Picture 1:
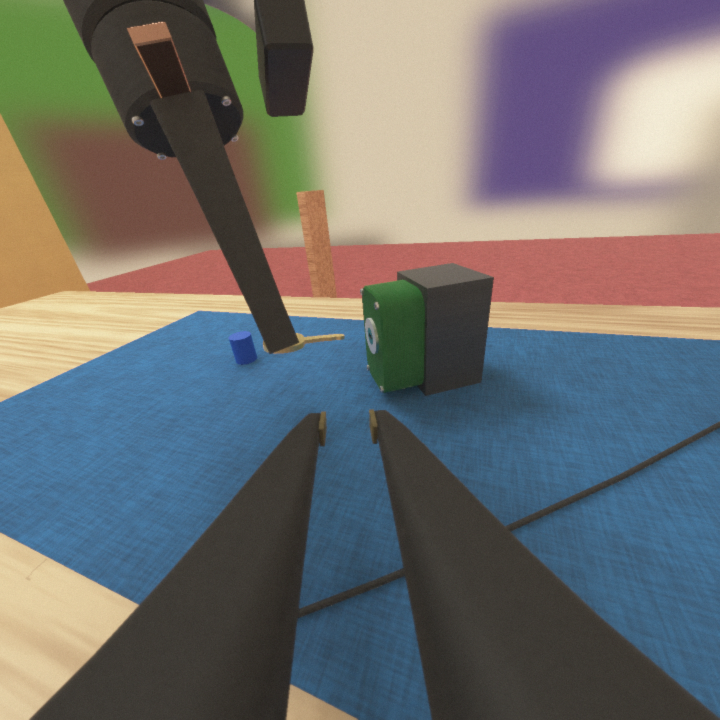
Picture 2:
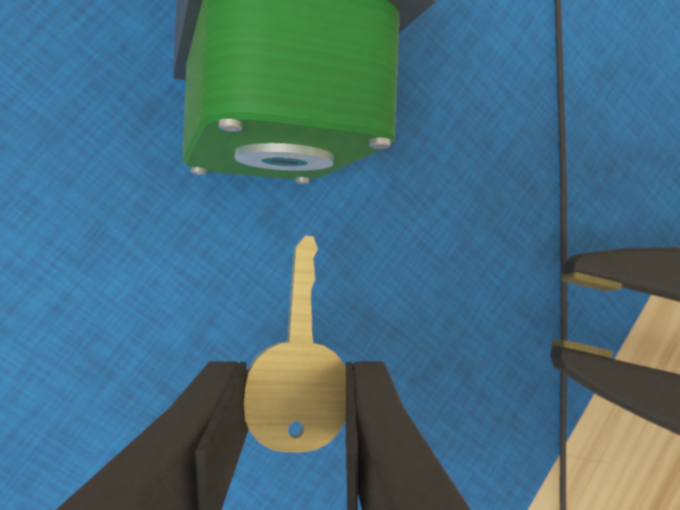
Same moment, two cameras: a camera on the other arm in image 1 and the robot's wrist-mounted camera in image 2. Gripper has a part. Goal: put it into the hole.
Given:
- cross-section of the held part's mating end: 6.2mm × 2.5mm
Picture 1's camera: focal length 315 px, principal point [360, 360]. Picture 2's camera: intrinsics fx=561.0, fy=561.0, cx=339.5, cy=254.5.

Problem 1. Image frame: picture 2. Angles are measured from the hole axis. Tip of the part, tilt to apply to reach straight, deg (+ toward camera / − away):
5°
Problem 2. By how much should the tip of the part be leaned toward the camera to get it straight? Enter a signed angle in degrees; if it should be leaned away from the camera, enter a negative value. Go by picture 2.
5°
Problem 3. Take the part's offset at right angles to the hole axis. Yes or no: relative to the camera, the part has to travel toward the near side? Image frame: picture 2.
No
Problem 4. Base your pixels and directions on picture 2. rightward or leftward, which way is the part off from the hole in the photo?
rightward
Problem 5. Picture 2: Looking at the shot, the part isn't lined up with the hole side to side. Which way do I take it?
Left
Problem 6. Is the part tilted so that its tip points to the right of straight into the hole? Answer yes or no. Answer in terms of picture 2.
yes
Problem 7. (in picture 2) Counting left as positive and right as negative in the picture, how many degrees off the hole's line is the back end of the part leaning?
2°
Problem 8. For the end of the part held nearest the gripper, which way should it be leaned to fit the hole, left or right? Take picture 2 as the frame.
right
